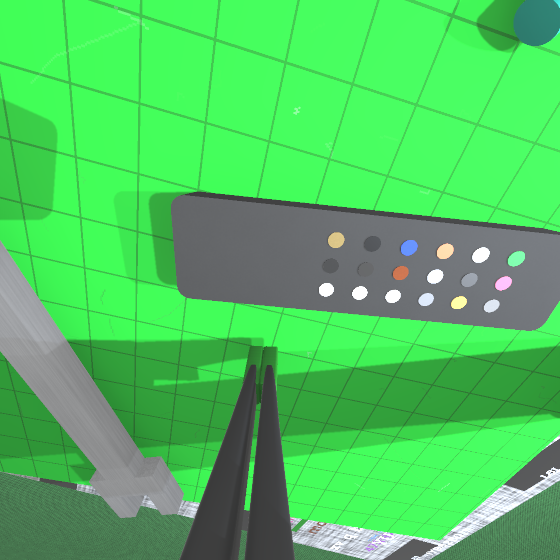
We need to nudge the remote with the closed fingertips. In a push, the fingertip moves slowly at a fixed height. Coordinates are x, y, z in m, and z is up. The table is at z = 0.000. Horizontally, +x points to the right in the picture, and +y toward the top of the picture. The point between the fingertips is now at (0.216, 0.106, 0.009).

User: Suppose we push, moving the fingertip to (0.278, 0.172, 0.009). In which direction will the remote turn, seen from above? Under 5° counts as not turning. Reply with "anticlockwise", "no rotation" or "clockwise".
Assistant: no rotation
